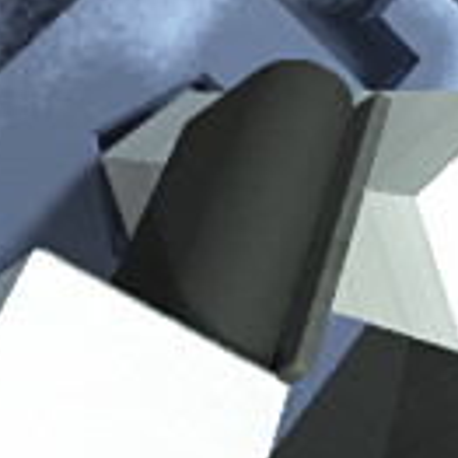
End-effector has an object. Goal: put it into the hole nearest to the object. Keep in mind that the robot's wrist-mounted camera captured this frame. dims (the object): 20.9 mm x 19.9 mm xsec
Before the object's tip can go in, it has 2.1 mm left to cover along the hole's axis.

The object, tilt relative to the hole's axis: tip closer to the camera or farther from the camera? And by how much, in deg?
1 degree farther
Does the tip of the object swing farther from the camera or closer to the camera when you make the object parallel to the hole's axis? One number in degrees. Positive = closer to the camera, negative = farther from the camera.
1
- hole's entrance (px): (189, 172)
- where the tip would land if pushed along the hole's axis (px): (179, 174)
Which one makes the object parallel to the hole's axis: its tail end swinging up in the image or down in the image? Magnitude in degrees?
3 degrees up
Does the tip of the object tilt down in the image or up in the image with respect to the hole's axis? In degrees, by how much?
3 degrees up
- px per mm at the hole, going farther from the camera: 7.5
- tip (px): (184, 174)
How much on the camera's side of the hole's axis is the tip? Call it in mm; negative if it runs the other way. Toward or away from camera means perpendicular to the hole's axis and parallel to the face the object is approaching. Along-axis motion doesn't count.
1.4
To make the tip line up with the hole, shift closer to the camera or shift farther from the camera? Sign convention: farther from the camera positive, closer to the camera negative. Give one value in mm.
1.4
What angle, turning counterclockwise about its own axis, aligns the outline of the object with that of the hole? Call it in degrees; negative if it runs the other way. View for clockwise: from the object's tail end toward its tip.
-9
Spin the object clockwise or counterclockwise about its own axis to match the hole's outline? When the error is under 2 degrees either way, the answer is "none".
clockwise
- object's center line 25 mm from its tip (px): (253, 184)
